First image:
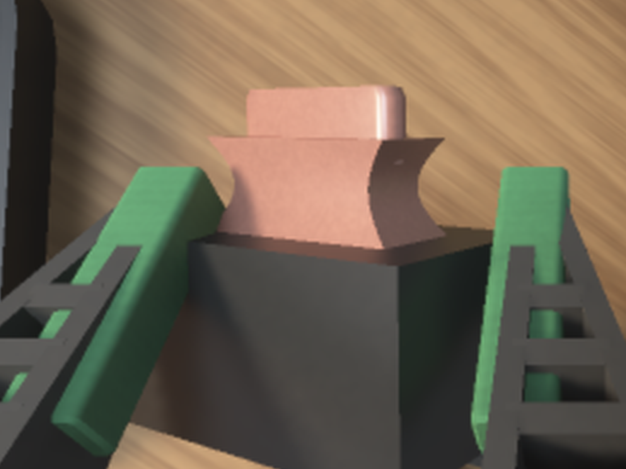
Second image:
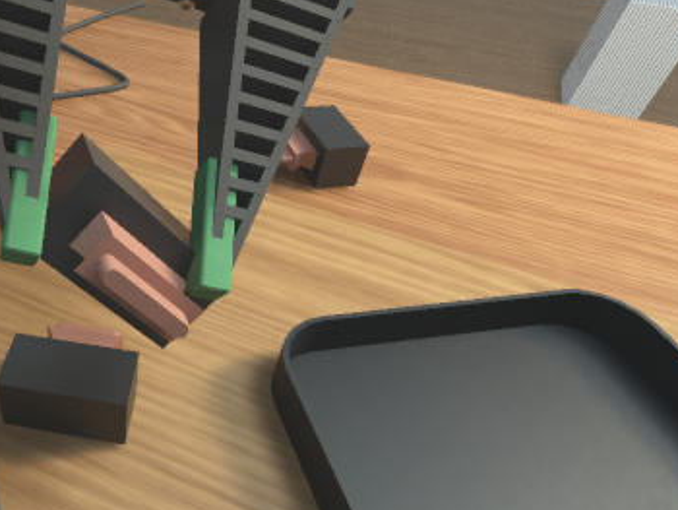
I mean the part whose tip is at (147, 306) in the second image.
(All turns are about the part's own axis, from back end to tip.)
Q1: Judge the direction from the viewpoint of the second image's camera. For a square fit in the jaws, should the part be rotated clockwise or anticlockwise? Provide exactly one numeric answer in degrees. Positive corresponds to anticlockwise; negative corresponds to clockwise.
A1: +27.2
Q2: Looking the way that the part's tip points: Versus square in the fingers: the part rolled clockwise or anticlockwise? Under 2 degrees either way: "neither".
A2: Anticlockwise
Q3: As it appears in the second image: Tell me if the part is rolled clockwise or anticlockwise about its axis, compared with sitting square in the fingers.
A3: Clockwise
